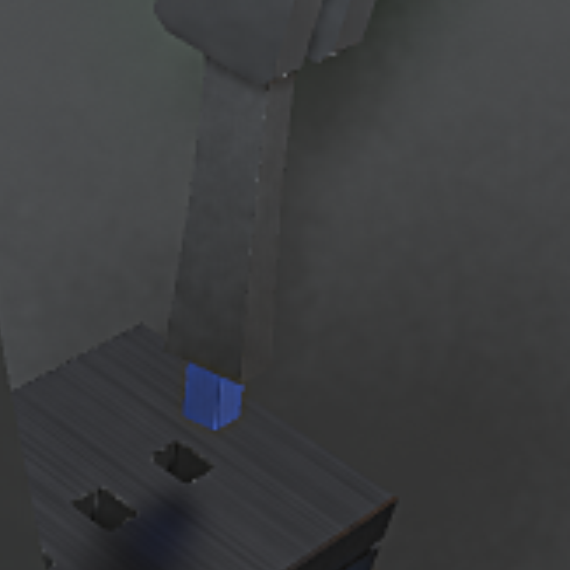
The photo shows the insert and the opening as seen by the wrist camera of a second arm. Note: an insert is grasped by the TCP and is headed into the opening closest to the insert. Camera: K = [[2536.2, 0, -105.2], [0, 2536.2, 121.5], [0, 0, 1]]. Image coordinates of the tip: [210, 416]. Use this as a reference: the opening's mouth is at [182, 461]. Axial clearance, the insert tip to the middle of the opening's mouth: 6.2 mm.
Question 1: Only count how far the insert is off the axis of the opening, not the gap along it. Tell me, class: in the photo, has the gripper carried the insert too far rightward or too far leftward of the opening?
It has carried it too far rightward.

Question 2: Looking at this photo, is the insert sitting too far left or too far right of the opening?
It's sitting too far right.

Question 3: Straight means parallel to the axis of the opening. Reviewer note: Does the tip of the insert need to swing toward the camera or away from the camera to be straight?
The tip needs to swing 5° away from the camera.

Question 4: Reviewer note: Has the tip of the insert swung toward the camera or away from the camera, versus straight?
The tip has swung 5° toward the camera.

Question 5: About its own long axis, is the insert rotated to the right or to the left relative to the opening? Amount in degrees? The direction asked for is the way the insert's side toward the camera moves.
Can't tell exactly from this view: somewhere between 29 deg left and 4 deg right. I'd look again from closer, or from another side.

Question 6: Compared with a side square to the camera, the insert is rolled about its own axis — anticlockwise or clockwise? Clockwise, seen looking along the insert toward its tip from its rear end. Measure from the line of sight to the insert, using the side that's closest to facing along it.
Clockwise

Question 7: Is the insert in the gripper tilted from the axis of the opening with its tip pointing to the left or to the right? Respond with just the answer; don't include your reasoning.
Right

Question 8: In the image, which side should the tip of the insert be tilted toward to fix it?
Left

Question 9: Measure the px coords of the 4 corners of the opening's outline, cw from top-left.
[149, 457], [178, 440], [214, 466], [186, 483]

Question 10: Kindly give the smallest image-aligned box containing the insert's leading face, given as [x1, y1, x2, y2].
[181, 401, 240, 431]

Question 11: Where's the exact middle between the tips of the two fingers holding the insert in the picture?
[252, 41]

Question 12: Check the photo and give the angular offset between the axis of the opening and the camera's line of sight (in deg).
54

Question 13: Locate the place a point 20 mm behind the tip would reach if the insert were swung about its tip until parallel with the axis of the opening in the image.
[261, 260]

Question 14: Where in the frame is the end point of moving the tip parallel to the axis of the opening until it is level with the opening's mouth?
[195, 462]

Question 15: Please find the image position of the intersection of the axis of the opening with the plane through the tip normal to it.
[197, 415]
